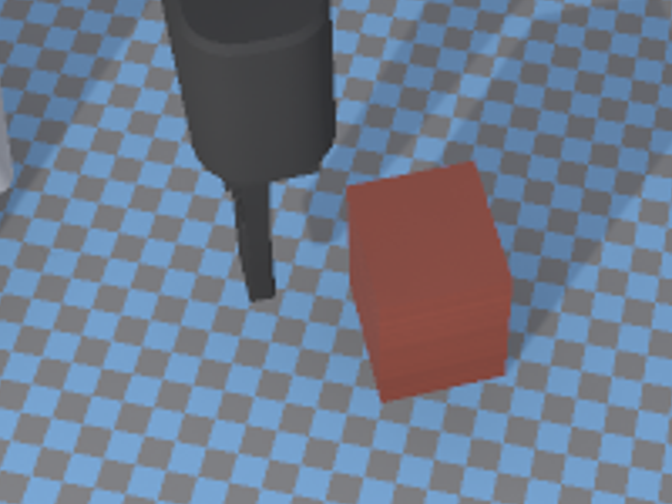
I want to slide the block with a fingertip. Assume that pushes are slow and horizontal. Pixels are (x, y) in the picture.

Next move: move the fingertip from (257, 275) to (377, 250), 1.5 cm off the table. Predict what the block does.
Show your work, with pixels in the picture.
In the picture, it goes mostly right.
The center of mass is at (427, 282). Projected to the push's height, it's at (426, 300).
The push's line passes above the center of mass.
Pushing right, above the center of mass, turns it clockwise.
Answer: It slides, and turns clockwise by about 15° (seen from above).
